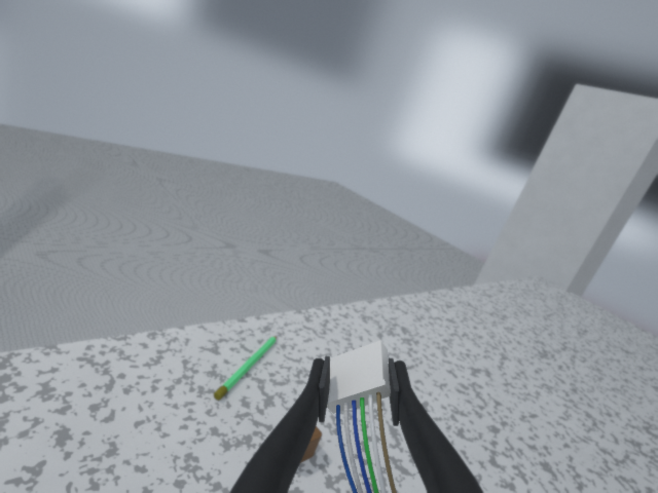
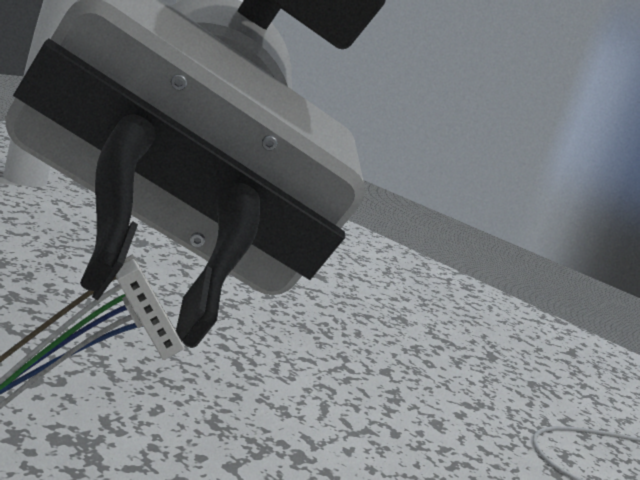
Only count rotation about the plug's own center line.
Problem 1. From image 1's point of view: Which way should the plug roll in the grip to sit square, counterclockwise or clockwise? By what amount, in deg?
clockwise, 30°

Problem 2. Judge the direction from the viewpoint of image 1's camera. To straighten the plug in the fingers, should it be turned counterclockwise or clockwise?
clockwise

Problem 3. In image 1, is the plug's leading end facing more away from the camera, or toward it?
away

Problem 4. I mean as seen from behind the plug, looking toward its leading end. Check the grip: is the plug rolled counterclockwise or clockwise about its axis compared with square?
counterclockwise

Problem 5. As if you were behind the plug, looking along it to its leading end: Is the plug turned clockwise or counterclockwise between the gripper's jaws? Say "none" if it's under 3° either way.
counterclockwise
